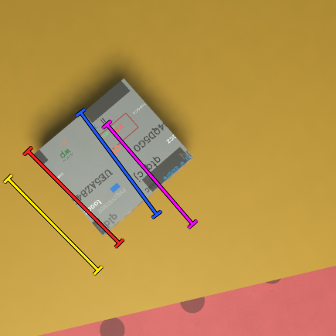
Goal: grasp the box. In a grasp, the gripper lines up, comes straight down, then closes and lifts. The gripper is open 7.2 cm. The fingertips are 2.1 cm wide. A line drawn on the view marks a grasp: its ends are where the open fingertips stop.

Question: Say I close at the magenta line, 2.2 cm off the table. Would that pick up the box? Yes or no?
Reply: No
